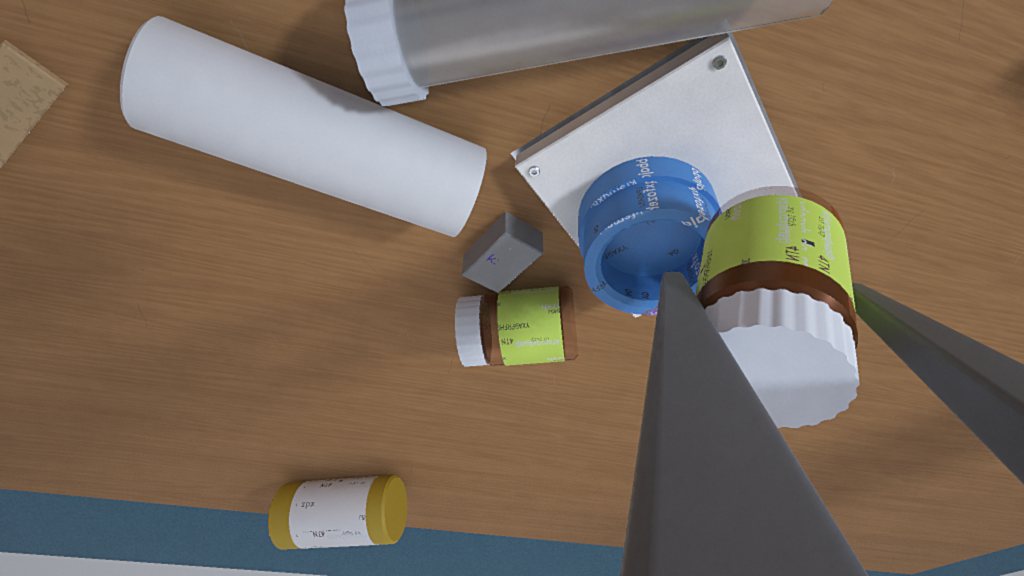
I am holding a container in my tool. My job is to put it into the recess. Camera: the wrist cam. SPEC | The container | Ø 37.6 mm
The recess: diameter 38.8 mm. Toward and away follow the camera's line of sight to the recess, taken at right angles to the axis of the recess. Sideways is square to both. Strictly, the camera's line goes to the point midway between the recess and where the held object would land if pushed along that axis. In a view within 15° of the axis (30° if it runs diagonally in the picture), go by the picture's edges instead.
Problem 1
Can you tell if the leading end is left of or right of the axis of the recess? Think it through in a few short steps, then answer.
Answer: Leading end at [771, 236], recess at [654, 266]
Gap along the axis ≈ 14.8 mm
Pushed straight in, it lands at [759, 208]
Its miss has a component of 116.6 px right
Scale that way ≈ 3.08 px/mm
Offset = 116.6 / 3.08 = 37.9 mm
Answer: right

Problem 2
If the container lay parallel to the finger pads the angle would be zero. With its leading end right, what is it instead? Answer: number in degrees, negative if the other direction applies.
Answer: 16

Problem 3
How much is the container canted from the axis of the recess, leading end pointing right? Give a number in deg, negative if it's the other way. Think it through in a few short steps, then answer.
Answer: Leading end at [771, 236]
50 mm back along its center line: [768, 355]
If it were straight, that would be at [829, 365]
The difference has a component of 57.5 px left
At about 4.63 px/mm, that's 57.5 / 4.63 = 12.4 mm
Its tail end leans asin(12.4 / 50) = 14° that way, so its leading end points right
Answer: 14

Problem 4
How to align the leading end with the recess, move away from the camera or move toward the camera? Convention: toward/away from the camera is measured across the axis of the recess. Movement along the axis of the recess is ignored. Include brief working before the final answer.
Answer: Leading end at [771, 236], recess at [654, 266]
Gap along the axis ≈ 14.8 mm
Pushed straight in, it lands at [759, 208]
Its miss has a component of 26.7 px toward the camera
Scale that way ≈ 2.21 px/mm
Offset = 26.7 / 2.21 = 12.1 mm
Answer: away

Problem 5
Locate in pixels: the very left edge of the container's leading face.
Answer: [714, 244]

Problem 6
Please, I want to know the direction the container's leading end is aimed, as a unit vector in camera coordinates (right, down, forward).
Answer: [0.35, -0.65, 0.68]
